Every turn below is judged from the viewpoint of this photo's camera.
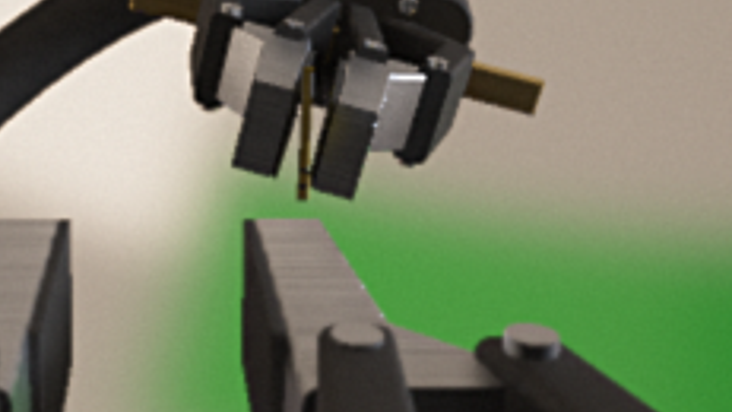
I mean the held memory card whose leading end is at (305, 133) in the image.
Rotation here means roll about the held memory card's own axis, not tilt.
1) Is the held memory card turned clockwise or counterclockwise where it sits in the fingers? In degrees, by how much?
counterclockwise, 13°
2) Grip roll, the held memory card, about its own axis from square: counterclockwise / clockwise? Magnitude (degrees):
counterclockwise, 13°
